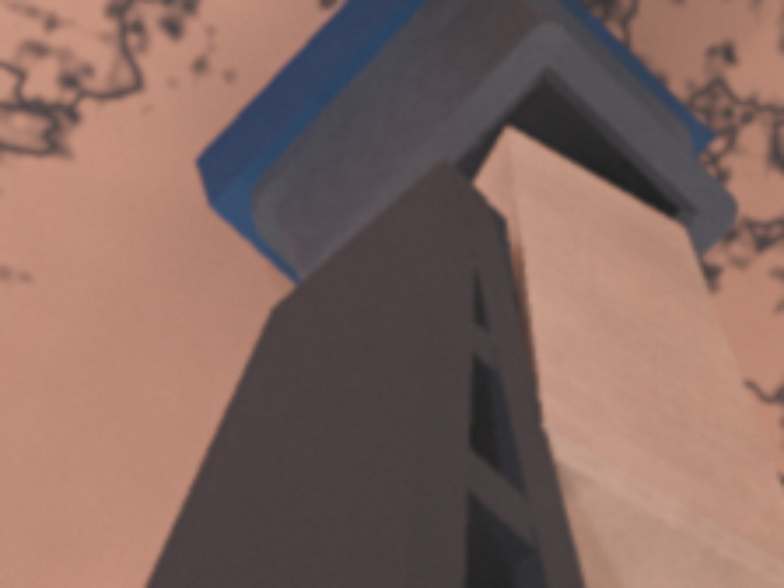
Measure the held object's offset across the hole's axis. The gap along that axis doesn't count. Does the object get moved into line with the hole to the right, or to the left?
right

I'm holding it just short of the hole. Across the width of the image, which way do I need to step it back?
To the right.

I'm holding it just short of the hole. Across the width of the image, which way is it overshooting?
To the left.

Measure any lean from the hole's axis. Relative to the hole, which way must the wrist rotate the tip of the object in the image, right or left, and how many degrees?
Left, 13 degrees

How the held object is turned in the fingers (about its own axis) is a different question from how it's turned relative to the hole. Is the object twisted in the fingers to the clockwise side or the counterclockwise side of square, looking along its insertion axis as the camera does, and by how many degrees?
the counterclockwise side, 16 degrees

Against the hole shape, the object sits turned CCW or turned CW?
CCW

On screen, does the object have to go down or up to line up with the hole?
Up
